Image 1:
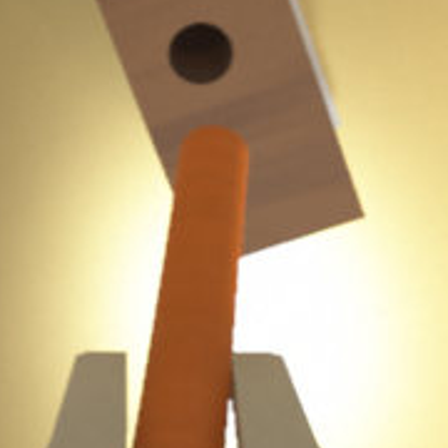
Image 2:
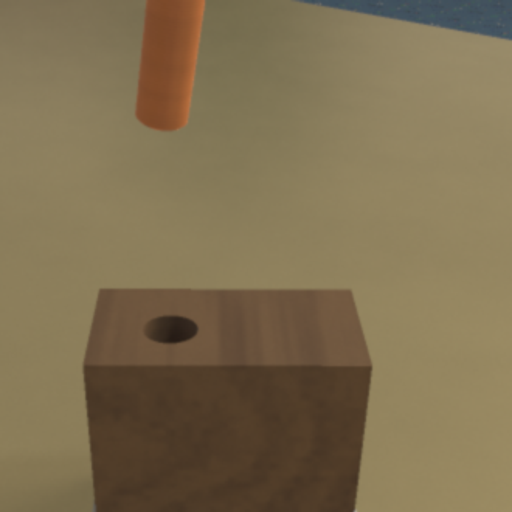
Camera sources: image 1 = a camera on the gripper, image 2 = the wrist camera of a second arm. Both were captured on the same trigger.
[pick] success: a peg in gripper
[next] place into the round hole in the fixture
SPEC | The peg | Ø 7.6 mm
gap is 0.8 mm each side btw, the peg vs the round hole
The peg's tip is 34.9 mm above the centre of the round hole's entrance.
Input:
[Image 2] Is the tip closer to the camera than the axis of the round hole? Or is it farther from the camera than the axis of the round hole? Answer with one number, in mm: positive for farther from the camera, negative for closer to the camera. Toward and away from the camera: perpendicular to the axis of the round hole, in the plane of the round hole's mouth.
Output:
0.3
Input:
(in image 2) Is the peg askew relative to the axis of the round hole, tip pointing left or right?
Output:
left
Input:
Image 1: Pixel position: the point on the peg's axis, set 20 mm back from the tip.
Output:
(199, 274)
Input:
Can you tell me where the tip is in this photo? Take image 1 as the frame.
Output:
(214, 152)
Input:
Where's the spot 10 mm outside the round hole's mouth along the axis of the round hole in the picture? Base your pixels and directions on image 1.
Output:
(204, 78)
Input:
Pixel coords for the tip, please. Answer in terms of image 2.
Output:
(161, 118)
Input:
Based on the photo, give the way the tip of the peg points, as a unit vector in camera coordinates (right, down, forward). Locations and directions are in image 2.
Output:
[-0.16, 0.72, 0.68]
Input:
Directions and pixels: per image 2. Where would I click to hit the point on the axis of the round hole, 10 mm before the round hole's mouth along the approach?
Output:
(169, 274)
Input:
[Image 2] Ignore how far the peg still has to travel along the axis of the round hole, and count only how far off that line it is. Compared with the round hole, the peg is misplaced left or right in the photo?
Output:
Left
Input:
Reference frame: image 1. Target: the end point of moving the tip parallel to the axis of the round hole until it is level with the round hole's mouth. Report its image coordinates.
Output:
(201, 49)
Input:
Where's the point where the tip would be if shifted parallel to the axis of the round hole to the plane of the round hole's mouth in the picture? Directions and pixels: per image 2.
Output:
(166, 328)
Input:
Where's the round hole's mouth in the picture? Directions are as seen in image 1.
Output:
(200, 53)
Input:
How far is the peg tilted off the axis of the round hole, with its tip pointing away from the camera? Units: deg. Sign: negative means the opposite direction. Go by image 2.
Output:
11
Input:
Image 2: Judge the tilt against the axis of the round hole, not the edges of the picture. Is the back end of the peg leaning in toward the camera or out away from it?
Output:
toward
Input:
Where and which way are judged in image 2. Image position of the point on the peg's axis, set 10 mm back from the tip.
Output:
(169, 52)
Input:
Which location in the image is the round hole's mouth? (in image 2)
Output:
(170, 329)
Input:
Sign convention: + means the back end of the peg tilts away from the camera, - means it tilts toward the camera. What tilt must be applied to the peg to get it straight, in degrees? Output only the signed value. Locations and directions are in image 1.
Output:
-10
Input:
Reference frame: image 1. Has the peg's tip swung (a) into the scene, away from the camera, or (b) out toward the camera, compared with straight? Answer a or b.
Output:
b
